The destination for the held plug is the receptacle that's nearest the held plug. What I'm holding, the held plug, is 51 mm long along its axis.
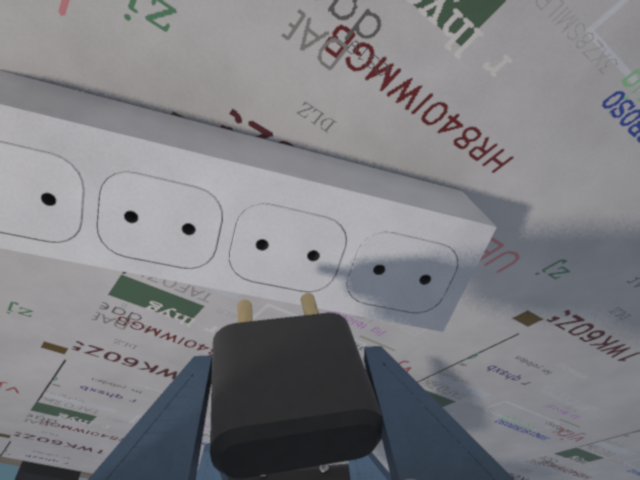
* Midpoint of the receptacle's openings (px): [288, 250]
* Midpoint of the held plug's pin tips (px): [276, 301]
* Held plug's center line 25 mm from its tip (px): [286, 360]
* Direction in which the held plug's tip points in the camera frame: [-0.18, -0.49, 0.85]
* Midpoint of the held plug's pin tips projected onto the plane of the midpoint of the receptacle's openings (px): [276, 252]

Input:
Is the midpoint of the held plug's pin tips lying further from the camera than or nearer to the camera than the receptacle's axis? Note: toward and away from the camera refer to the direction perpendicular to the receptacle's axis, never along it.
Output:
Further

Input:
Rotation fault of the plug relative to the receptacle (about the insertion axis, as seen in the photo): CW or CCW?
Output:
CCW

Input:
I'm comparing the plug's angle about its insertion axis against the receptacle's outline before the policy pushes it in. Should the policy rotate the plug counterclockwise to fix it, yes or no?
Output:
No.

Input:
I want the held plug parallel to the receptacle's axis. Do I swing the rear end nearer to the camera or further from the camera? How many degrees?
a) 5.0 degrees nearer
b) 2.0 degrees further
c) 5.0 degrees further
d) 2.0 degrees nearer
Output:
d

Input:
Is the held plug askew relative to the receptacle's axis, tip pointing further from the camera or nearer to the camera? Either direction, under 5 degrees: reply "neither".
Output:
neither

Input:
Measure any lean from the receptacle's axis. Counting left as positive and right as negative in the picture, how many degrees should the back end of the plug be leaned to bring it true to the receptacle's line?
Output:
5.8°

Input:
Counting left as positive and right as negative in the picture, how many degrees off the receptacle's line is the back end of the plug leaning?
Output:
-5.8°

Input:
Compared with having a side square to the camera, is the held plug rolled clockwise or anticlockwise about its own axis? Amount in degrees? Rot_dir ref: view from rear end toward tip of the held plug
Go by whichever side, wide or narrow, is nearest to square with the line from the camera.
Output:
5.3 degrees clockwise
